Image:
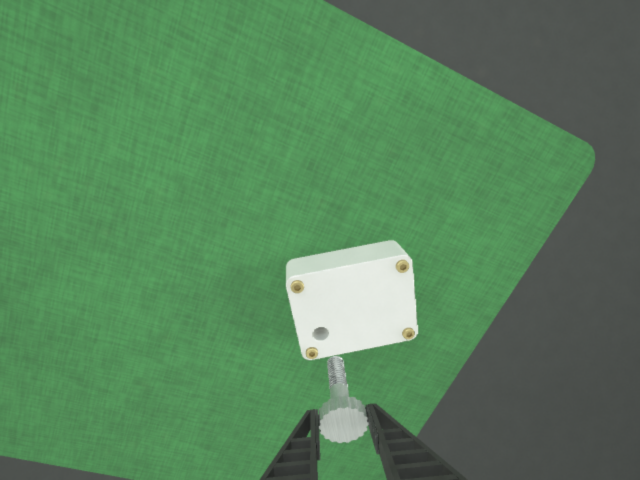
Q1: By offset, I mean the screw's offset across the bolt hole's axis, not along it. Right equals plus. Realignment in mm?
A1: -4.7 mm

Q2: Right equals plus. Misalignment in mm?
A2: 4.7 mm

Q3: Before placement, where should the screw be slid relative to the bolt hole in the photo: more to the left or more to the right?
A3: It should be slid more to the left.

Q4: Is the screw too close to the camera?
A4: No.

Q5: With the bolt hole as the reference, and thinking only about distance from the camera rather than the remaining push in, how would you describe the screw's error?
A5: Further from the camera than the target

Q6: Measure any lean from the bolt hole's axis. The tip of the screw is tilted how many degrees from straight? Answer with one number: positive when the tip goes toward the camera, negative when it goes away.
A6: +2.0°

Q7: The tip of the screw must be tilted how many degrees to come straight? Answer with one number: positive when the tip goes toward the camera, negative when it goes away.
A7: -2.0°

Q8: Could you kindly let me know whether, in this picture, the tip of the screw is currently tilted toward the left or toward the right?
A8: The tip is tilted toward the right.

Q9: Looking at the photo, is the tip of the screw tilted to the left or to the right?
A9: To the right.
